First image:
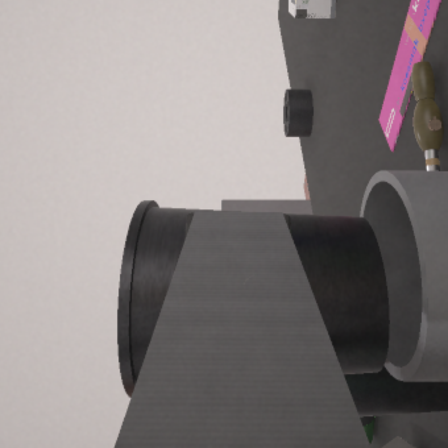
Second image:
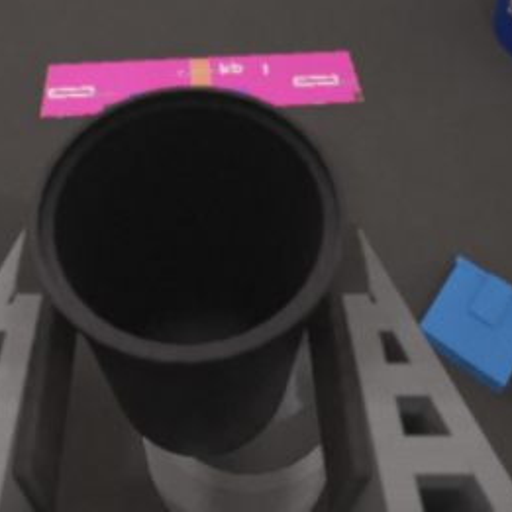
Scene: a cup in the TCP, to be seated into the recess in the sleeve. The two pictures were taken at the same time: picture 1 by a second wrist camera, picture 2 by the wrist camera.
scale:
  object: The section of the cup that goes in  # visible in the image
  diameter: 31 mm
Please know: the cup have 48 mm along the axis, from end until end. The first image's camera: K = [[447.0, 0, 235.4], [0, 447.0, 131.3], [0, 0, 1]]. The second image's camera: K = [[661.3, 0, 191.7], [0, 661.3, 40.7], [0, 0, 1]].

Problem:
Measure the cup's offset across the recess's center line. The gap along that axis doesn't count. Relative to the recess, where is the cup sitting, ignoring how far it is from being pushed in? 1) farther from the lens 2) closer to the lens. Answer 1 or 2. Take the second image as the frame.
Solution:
2

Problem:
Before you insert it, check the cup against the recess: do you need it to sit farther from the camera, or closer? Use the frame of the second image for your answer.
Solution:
Farther

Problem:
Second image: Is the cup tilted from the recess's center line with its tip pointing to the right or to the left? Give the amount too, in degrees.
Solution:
Right, 1°
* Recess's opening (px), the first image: [385, 268]
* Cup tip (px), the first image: [365, 290]
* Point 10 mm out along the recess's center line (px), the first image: [336, 268]
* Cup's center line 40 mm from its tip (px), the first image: [180, 292]
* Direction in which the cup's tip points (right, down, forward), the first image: [1.00, -0.01, -0.01]
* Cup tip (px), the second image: [200, 356]
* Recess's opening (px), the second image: [243, 358]
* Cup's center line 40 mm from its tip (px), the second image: [190, 234]
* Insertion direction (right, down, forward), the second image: [0.02, 0.73, 0.68]
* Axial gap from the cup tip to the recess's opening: 2.6 mm
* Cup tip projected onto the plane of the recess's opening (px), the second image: [200, 362]
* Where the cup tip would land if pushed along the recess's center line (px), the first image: [377, 290]

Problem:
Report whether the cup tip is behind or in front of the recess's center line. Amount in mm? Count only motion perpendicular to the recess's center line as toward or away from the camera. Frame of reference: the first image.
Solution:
Behind, 6.5 mm

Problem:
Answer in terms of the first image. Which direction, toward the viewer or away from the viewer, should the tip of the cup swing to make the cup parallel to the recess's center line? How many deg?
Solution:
Away, 1°

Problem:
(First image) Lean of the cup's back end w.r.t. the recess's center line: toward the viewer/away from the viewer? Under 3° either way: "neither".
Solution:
neither
